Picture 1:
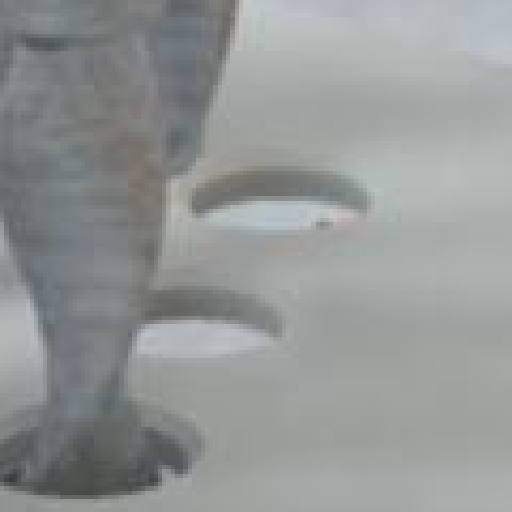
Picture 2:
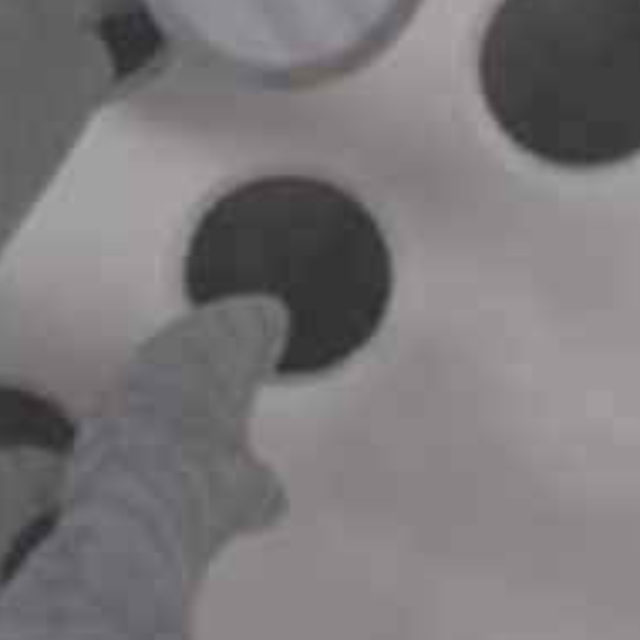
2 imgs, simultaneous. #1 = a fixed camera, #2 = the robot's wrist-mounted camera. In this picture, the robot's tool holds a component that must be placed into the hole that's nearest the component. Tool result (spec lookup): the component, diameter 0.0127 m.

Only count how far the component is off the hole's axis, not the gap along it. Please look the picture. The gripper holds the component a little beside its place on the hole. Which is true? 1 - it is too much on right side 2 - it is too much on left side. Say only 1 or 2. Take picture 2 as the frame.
2
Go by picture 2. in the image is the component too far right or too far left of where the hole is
too far left
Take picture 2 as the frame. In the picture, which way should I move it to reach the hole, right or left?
right
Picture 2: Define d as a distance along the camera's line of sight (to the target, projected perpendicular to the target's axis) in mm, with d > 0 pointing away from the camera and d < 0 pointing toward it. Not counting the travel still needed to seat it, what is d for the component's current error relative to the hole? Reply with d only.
3
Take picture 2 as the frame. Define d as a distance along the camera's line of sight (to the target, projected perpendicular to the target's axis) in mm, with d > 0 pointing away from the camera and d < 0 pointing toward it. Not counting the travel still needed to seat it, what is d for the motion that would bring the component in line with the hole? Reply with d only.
-3
